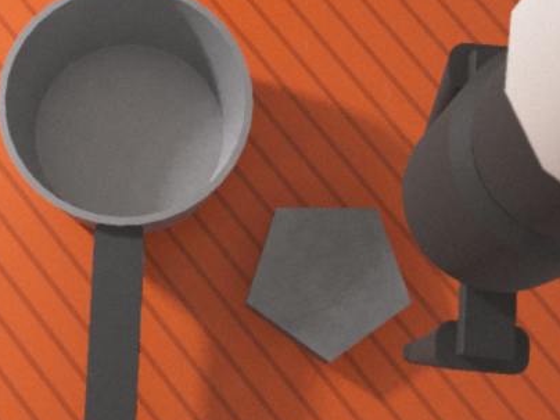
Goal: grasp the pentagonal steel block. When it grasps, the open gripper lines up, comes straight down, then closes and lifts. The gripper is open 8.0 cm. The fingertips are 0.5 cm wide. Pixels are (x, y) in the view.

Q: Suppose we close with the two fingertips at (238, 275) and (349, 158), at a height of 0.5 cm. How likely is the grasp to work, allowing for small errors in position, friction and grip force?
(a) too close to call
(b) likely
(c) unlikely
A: c
